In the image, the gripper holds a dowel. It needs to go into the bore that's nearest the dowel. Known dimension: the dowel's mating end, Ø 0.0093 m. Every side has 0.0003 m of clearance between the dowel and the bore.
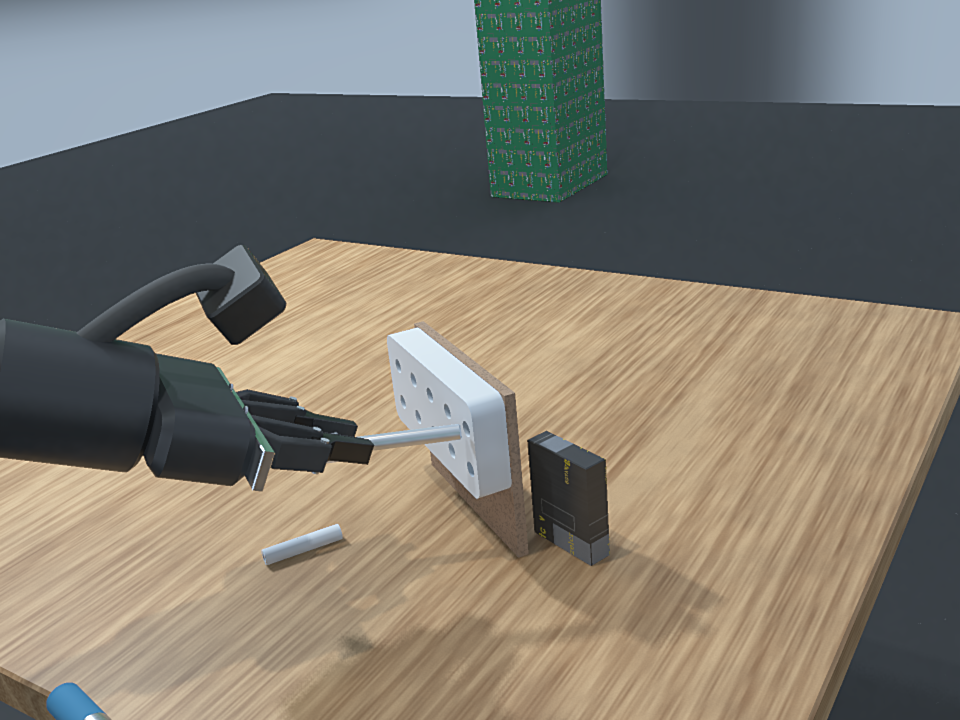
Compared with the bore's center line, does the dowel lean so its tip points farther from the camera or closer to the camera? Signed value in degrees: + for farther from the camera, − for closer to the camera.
-18
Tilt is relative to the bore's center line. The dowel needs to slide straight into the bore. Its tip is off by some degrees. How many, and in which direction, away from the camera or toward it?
18 degrees, toward the camera.
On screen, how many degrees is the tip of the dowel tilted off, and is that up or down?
10°, down
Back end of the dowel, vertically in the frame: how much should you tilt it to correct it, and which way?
10°, down
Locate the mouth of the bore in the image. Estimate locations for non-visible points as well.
(466, 428)
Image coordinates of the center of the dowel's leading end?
(461, 431)
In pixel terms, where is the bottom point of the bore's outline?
(468, 437)
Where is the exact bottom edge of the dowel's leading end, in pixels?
(461, 437)
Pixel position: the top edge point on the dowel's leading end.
(460, 425)
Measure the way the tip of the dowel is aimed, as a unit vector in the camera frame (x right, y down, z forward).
[0.99, -0.12, 0.06]
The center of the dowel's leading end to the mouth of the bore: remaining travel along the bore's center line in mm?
3.8 mm
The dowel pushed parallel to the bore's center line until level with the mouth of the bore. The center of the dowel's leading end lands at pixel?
(466, 429)
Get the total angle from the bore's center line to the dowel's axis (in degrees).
20 degrees
